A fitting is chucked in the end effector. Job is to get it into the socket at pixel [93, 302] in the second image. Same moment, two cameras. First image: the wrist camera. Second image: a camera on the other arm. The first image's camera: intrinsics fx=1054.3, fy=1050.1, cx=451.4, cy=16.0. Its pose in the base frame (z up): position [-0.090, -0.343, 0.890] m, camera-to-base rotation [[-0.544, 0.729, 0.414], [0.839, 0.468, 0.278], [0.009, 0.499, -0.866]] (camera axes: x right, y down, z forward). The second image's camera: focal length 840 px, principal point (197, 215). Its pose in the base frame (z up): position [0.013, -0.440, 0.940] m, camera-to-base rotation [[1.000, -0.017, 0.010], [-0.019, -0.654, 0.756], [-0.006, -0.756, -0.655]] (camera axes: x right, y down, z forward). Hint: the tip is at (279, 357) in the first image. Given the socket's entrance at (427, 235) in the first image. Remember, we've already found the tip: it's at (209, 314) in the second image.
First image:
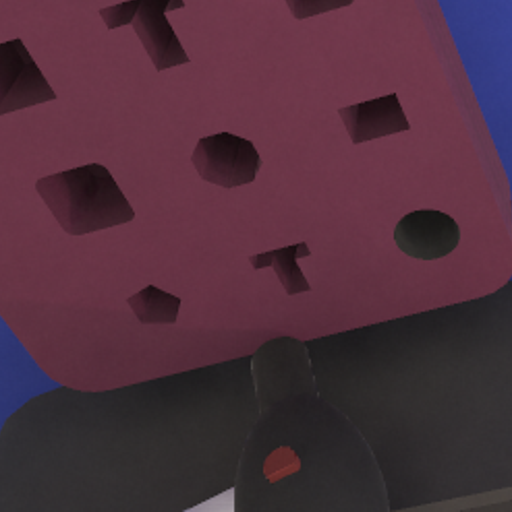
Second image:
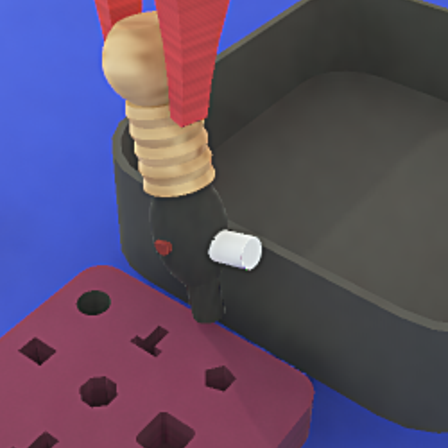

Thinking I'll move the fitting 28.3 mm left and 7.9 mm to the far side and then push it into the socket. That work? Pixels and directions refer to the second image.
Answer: No. Tilt the fitting's back end 9° right and 14° to the near side, pivoting on its tip. Then make that move, and guide it straight in.
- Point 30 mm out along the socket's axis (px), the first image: (423, 428)
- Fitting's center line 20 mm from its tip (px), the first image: (305, 476)
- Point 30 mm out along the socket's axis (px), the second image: (82, 211)
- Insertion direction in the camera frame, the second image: [0.01, 0.76, 0.65]
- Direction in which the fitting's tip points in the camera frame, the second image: [0.19, 0.87, 0.46]
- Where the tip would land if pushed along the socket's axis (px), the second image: (209, 318)
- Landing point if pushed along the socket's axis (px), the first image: (280, 349)
